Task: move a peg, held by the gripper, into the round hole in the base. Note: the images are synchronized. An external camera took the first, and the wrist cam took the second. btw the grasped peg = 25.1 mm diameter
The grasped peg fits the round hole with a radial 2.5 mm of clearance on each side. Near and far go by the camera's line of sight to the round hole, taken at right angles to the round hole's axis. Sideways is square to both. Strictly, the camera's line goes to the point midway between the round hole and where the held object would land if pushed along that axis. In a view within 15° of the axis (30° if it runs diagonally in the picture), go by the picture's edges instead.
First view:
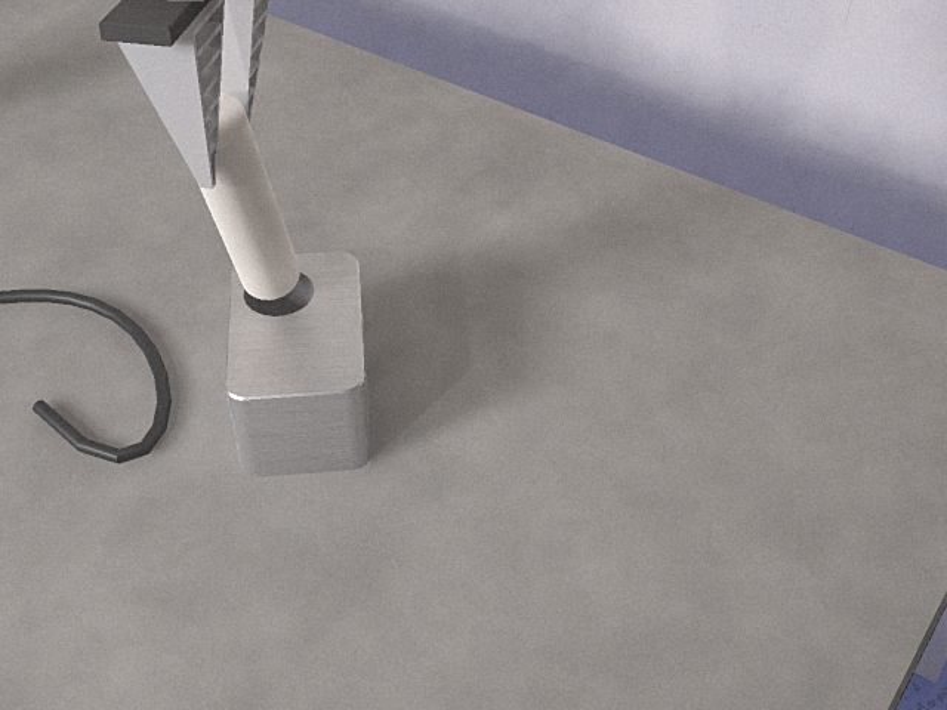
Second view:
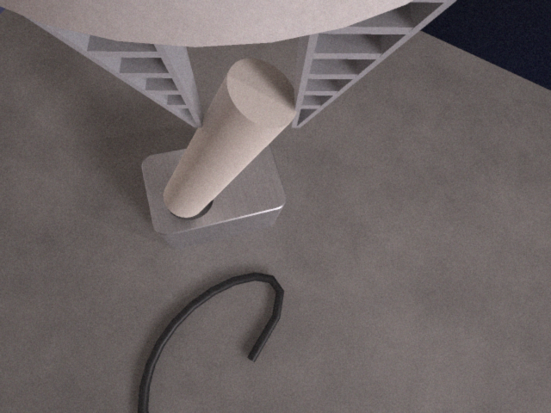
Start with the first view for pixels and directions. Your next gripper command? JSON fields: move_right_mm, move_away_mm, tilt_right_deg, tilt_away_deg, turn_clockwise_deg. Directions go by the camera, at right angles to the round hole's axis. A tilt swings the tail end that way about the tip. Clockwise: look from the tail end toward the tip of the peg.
{"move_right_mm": 2.4, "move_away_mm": -2.7, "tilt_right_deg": 7, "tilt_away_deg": 18, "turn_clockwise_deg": 0}
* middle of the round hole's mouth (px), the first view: (278, 292)
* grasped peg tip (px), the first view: (270, 273)
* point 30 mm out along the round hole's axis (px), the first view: (271, 238)
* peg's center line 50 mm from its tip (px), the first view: (245, 211)
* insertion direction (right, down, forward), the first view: [0.00, 0.71, 0.71]
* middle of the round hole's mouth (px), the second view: (189, 197)
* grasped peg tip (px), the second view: (184, 197)
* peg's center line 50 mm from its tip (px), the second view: (209, 165)
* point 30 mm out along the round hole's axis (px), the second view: (183, 179)
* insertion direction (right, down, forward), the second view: [-0.15, 0.30, 0.94]
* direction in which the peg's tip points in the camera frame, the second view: [-0.47, 0.28, 0.84]
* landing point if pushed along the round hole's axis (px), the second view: (186, 201)
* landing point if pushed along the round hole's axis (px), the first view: (272, 288)
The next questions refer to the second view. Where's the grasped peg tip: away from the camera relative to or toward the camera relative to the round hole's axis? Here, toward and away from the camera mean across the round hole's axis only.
toward
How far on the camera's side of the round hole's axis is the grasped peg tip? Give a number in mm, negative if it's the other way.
2.4
